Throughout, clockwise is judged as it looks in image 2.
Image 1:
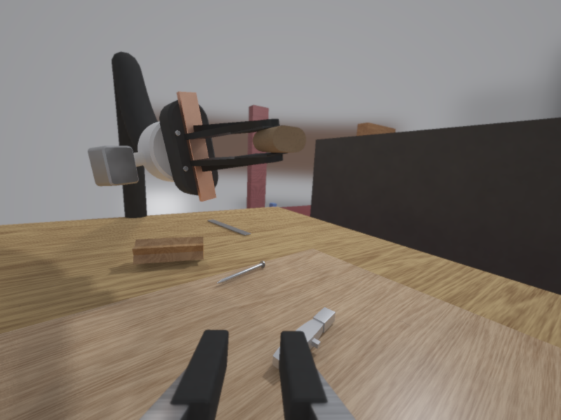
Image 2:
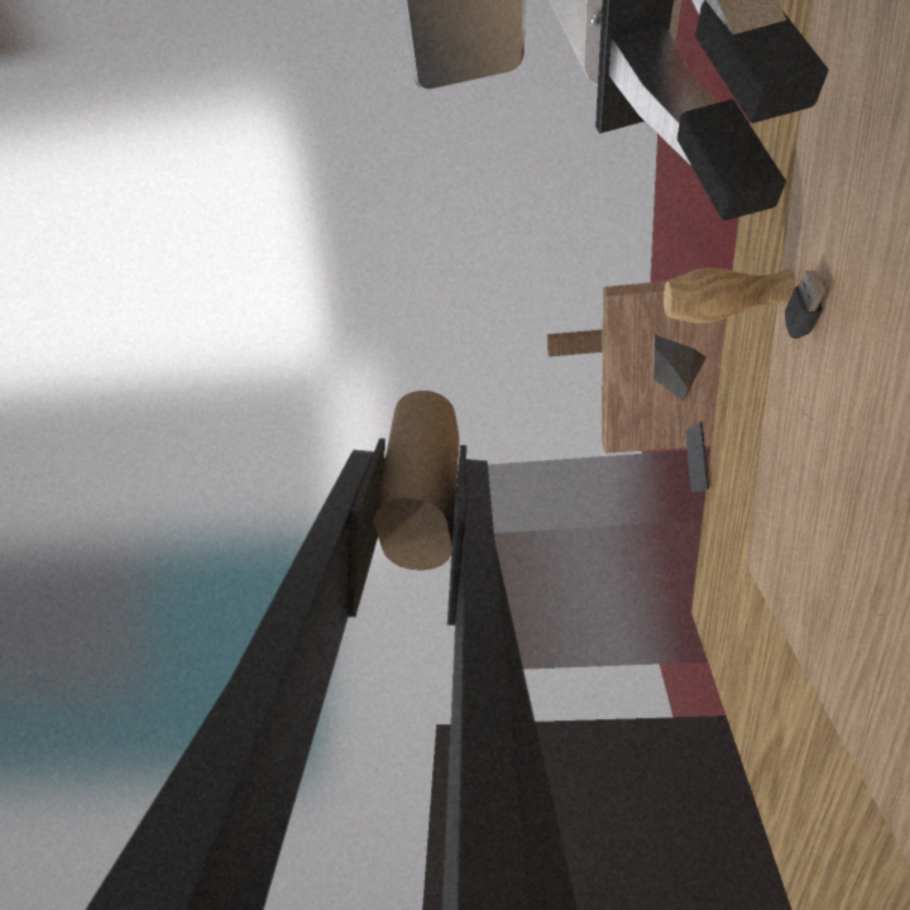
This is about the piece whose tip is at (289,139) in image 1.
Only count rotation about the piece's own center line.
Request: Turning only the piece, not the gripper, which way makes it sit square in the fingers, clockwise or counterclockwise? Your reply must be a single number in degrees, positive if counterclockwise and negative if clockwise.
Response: -11
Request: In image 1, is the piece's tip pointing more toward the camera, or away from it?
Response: Toward
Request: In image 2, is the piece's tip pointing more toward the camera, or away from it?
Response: Away
